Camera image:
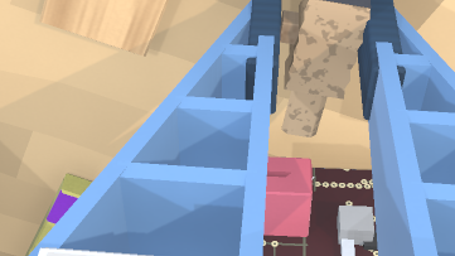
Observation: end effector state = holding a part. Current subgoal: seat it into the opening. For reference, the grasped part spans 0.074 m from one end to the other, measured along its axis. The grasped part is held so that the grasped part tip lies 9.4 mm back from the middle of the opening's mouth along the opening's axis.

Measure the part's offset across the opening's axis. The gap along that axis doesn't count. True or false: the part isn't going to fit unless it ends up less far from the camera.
True

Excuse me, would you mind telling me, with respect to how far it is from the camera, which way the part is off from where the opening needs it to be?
Too far from the camera

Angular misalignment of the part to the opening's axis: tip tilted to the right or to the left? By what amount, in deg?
9 deg left

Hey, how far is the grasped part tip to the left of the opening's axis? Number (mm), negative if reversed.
-5

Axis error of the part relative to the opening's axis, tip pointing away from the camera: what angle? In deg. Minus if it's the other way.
-6

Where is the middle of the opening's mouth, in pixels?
(273, 173)

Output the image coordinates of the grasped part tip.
(298, 134)

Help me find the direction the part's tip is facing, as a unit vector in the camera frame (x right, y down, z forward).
[-0.14, 0.79, 0.60]

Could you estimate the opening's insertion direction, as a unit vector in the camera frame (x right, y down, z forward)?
[0.03, 0.74, 0.68]

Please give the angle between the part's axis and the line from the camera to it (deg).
49

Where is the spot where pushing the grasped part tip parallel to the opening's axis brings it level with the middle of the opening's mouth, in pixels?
(296, 162)

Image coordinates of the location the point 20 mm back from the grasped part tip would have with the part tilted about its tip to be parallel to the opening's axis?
(302, 65)

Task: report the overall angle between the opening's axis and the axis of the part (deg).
11
